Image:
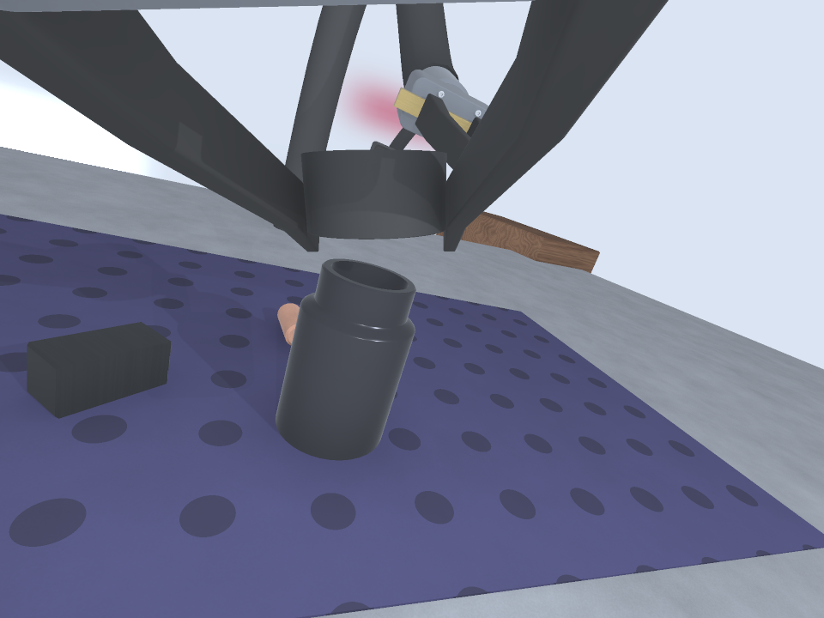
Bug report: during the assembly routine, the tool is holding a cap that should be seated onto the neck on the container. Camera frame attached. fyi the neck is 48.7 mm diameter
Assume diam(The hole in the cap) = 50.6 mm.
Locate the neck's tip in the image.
(370, 274)
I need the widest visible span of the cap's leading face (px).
137 px
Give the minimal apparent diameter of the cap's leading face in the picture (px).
16 px
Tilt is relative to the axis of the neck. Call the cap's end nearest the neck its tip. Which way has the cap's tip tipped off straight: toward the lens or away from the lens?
Toward the lens, by 2°.
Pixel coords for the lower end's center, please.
(377, 229)
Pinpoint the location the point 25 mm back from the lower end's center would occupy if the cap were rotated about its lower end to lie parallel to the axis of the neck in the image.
(393, 167)
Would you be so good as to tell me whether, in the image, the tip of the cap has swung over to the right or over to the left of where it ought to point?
It has swung 17° over to the right.
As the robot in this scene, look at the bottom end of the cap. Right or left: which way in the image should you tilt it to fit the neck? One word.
left
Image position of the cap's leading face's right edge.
(444, 228)
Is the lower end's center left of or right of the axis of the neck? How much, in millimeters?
Left, 2.3 mm
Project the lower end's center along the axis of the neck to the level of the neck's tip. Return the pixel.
(360, 292)
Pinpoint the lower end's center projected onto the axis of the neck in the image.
(385, 221)
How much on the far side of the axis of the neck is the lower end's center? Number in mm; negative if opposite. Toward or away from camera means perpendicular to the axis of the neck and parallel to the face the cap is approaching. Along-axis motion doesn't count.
-33.0
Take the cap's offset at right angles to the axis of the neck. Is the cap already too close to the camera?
Yes
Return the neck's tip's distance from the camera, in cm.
20.9 cm
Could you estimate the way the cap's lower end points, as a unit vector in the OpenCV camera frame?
[0.01, 0.95, 0.30]
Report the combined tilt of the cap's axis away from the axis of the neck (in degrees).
17°
